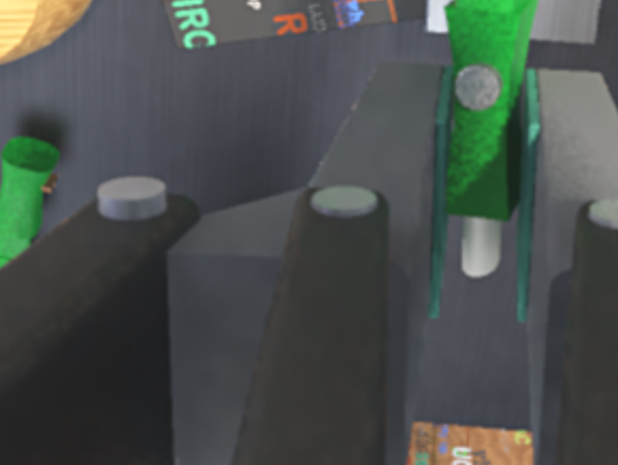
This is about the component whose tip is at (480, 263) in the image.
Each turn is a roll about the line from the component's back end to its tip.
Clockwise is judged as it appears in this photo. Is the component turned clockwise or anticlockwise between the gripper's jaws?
Clockwise
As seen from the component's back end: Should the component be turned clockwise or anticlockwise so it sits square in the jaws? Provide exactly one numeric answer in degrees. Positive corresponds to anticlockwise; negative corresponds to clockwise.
11
